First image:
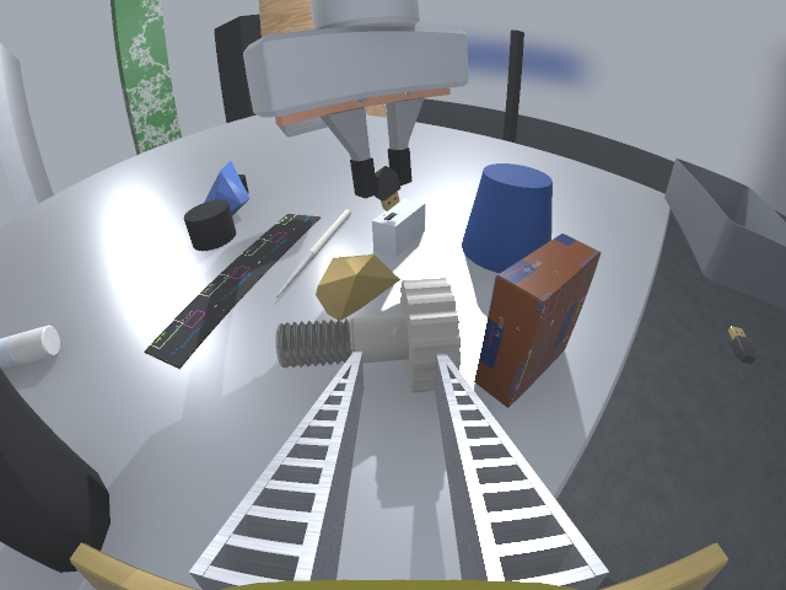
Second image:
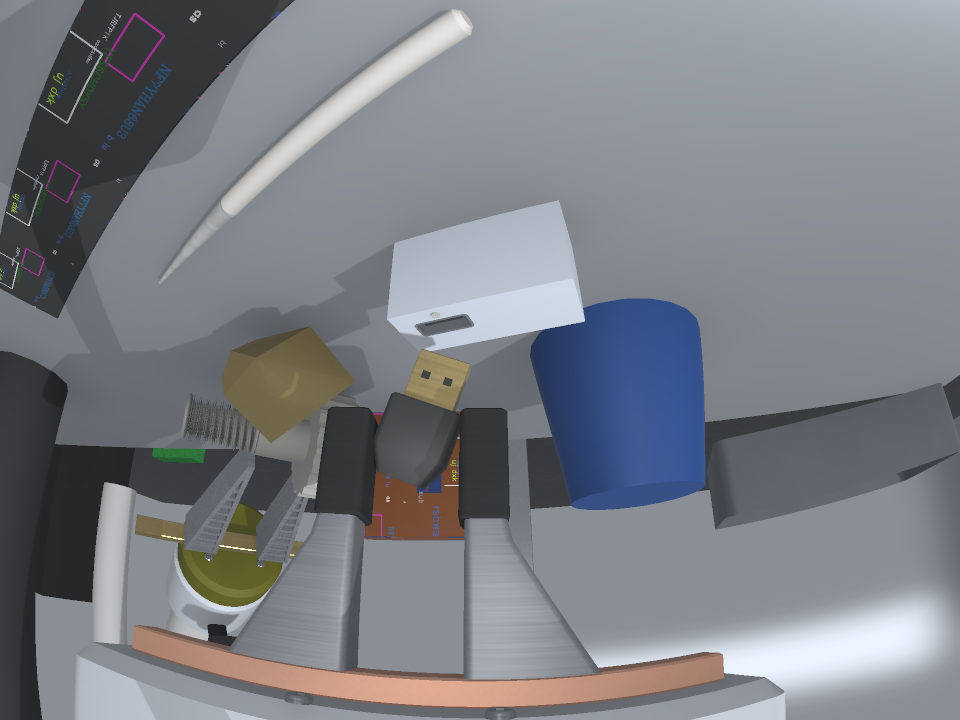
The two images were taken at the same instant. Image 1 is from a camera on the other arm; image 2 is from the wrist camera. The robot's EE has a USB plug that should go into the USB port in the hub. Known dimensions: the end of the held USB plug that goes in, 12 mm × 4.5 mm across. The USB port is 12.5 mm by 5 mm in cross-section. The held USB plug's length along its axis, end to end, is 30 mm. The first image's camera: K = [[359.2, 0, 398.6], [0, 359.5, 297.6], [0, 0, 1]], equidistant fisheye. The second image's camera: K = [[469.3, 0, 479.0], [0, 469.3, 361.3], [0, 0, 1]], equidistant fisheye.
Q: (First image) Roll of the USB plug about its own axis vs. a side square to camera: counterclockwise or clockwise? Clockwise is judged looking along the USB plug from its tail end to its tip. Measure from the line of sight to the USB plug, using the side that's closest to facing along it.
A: counterclockwise
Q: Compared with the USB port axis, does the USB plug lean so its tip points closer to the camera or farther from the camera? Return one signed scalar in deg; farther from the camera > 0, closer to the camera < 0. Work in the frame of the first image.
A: 20
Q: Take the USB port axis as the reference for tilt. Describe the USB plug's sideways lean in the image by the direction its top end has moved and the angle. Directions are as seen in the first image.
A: Left, 10°
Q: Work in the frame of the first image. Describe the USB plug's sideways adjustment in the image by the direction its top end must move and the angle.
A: Right, 10°
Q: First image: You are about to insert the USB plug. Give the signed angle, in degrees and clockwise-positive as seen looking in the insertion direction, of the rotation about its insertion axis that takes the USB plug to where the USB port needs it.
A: -19°
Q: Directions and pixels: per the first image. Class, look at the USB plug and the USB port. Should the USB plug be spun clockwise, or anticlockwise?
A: anticlockwise
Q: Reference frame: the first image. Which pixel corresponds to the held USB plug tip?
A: [391, 205]
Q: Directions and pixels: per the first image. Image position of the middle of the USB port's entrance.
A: [390, 216]
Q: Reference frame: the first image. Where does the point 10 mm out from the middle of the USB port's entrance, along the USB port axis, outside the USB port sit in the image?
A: [390, 203]
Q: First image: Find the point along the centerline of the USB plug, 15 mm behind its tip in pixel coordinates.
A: [387, 189]
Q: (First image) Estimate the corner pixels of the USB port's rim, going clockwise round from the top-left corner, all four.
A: [382, 219], [392, 212], [398, 213], [388, 220]
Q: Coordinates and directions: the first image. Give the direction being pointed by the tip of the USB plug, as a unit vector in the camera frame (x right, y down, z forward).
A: [0.18, 0.51, 0.84]
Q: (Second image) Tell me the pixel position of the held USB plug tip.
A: [446, 358]
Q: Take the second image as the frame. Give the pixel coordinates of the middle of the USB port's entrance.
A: [444, 325]
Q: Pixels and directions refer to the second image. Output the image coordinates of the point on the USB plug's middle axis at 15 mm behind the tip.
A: [423, 418]
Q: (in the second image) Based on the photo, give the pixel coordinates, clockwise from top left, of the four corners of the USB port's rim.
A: [416, 325], [465, 314], [472, 325], [425, 335]
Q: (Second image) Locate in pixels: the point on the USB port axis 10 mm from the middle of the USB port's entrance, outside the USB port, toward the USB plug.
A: [443, 362]
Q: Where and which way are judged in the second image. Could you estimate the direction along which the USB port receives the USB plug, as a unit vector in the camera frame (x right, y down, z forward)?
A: [-0.03, -0.89, 0.46]
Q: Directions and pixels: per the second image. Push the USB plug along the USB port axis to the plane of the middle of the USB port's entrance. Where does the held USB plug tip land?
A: [446, 327]
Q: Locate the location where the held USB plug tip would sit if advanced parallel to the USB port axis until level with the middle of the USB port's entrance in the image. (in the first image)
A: [391, 216]
